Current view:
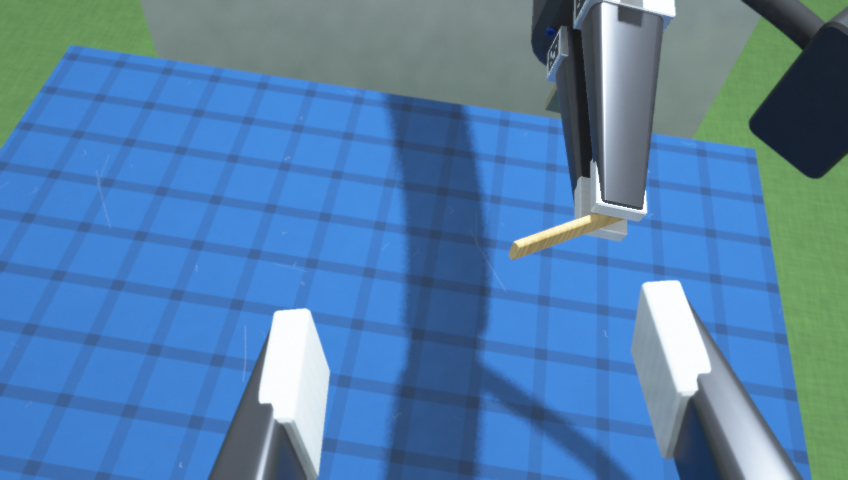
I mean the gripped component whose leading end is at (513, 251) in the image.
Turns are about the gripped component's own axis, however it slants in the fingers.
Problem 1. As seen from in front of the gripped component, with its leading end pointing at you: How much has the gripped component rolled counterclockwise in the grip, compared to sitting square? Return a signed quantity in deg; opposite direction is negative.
9
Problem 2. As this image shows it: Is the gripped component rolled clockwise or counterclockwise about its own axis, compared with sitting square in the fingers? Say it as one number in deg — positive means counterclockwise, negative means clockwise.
9
